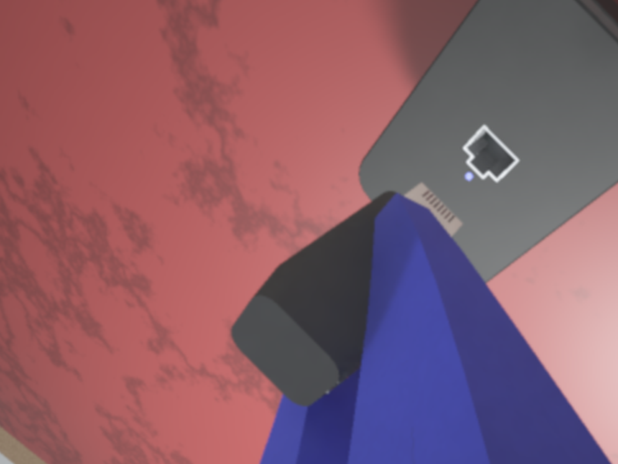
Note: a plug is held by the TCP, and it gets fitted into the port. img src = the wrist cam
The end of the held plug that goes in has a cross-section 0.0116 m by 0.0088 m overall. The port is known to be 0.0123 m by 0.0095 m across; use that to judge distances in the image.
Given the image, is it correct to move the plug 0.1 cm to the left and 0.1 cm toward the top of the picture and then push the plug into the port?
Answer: Yes. It's already straight, so go ahead.
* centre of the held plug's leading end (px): [432, 213]
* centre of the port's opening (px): [490, 154]
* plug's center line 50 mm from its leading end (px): [284, 351]
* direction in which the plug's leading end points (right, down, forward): [0.47, -0.47, 0.75]
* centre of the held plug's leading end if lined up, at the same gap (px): [430, 209]
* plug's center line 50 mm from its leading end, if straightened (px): [281, 354]
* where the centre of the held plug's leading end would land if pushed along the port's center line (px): [492, 157]
